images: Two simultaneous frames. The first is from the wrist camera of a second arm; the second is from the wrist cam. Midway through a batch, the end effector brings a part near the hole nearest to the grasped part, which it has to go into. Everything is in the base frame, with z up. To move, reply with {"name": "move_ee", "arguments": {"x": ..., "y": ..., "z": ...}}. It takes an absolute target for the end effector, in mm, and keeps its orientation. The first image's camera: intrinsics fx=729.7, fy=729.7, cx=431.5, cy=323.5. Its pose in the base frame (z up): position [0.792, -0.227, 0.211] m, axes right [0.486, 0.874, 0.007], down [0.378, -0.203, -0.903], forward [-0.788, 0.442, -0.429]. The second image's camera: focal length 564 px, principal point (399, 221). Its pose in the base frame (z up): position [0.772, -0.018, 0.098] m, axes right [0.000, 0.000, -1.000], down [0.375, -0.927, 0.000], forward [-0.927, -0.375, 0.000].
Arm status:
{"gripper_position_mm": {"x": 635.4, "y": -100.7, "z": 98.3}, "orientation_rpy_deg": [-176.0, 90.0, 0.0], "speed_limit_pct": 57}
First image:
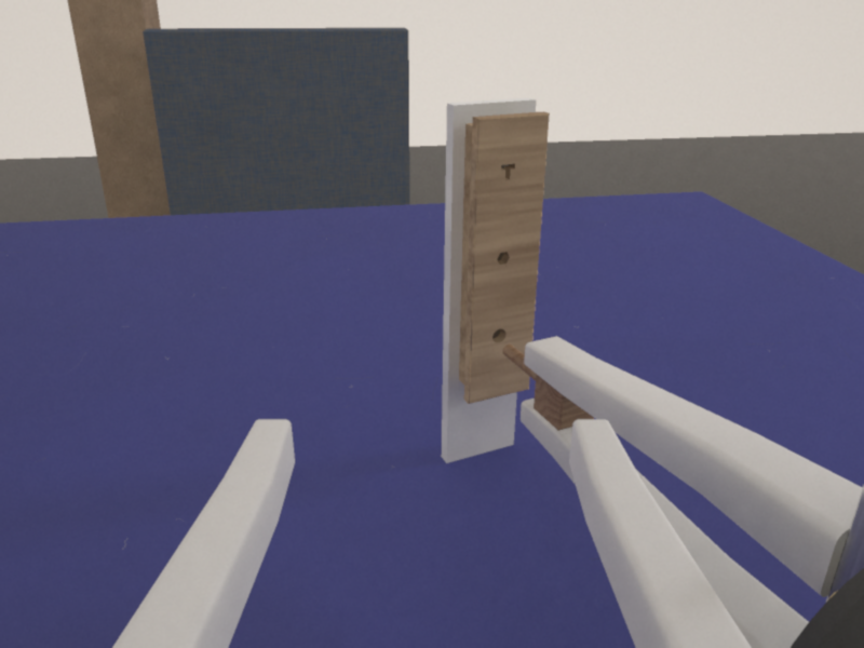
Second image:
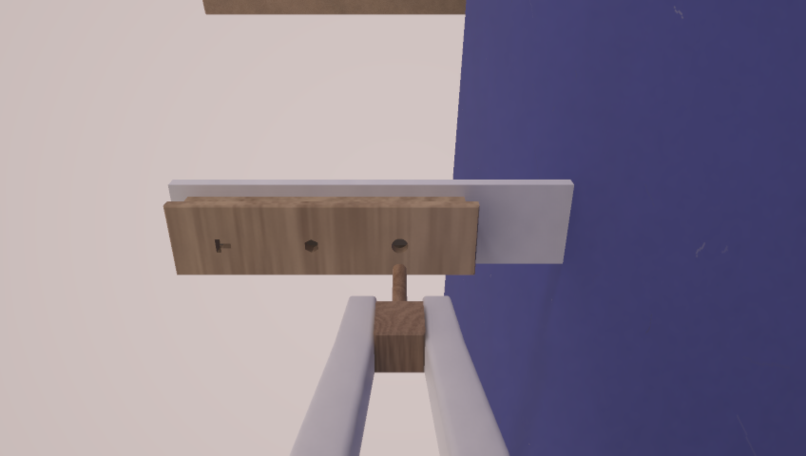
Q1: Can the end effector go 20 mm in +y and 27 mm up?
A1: {"name": "move_ee", "arguments": {"x": 635.4, "y": -80.7, "z": 125.3}}
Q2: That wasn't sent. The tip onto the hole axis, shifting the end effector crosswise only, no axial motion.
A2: {"name": "move_ee", "arguments": {"x": 635.6, "y": -98.0, "z": 98.2}}
